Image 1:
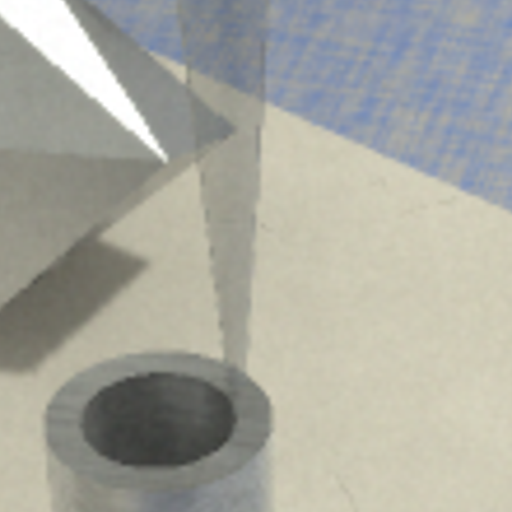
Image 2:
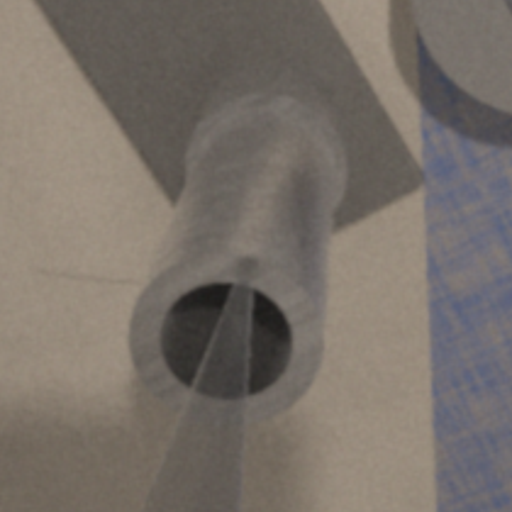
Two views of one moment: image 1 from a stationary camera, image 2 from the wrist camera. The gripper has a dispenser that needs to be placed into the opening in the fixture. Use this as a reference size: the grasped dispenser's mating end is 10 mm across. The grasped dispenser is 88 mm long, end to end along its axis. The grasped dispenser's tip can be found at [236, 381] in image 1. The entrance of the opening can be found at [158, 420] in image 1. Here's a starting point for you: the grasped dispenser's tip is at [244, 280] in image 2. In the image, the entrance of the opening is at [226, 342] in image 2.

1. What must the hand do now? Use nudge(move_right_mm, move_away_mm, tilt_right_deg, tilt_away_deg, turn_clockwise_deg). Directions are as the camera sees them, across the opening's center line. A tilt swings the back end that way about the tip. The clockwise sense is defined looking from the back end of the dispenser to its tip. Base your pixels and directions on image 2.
nudge(-0.5, 9.3, 0, 0, 0)
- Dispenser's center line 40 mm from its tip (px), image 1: [224, 39]
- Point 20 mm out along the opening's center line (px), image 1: [149, 257]
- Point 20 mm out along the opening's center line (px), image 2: [201, 448]
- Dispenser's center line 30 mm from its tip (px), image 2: [207, 443]
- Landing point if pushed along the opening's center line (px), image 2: [245, 275]
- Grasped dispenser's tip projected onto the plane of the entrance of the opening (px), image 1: [236, 391]
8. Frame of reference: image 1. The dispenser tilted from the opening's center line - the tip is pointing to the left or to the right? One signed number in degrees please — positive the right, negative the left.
0
